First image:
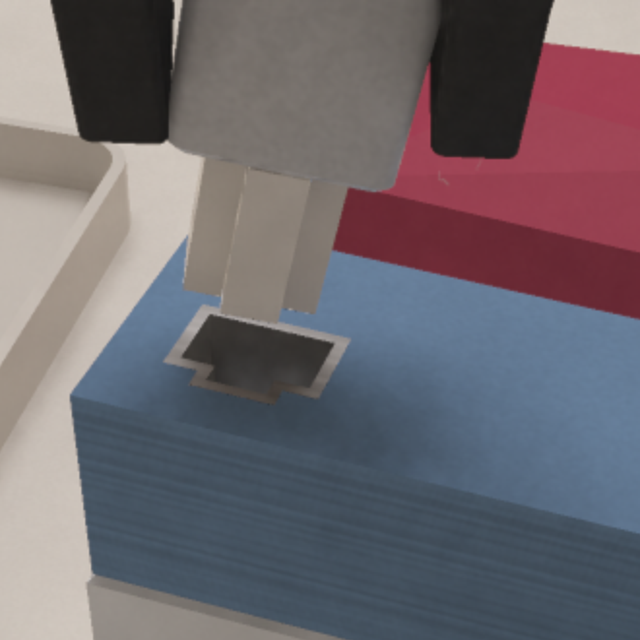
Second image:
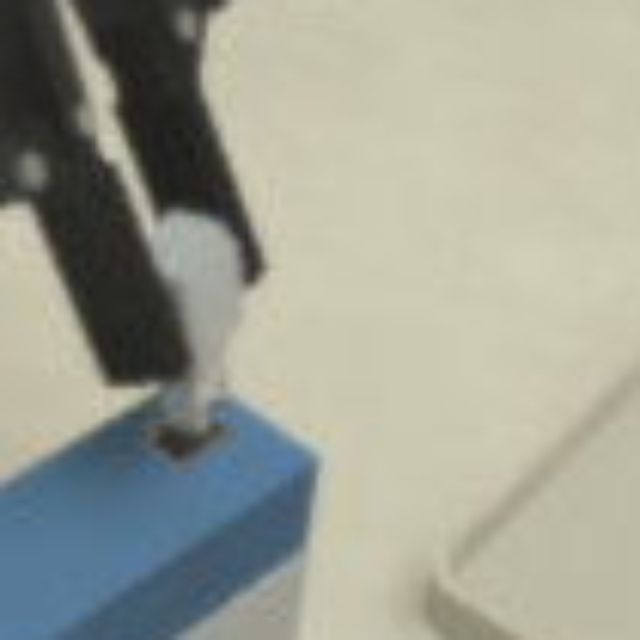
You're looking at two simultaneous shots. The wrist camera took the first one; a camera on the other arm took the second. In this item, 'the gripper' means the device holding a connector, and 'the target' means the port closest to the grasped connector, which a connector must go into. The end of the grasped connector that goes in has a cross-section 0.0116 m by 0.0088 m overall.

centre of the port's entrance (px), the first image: (258, 350)
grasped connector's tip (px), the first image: (250, 279)
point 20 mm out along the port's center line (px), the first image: (256, 146)
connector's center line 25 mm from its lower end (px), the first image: (305, 16)
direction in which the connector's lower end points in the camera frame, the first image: [-0.26, 0.58, 0.77]
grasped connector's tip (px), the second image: (198, 405)
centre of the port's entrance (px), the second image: (189, 436)
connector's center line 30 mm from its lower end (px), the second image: (181, 274)
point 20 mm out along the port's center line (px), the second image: (197, 343)
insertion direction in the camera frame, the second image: [-0.02, 0.76, 0.65]
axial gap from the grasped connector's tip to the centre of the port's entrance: 7 mm
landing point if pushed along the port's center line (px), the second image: (196, 436)
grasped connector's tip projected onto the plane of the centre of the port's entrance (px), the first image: (251, 344)

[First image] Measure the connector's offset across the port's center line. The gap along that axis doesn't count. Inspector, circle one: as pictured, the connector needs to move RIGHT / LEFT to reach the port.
Right

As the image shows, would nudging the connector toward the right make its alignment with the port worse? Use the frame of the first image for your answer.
No

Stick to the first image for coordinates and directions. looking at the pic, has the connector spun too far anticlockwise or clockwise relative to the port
anticlockwise

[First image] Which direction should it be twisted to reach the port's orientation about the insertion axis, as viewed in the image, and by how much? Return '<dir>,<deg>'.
clockwise,19

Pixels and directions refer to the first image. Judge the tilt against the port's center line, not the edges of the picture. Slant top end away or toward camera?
away

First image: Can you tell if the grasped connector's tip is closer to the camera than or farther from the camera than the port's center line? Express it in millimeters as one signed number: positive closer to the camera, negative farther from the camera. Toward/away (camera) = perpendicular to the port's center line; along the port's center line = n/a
-1

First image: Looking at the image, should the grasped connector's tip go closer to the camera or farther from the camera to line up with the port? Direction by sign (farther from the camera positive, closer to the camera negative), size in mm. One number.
-1

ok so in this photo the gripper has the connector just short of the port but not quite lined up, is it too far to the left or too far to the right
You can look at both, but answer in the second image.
too far to the right

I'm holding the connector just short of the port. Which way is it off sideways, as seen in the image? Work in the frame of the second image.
Right.
